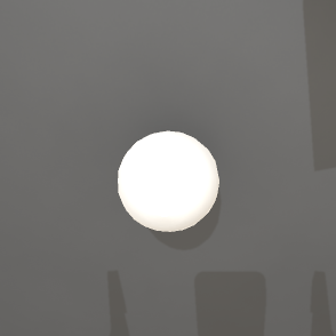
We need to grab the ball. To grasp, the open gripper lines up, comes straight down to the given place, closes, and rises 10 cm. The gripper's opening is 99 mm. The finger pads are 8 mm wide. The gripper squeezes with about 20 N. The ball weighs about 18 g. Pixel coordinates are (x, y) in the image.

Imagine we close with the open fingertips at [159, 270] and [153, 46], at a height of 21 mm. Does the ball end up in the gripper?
Yes.
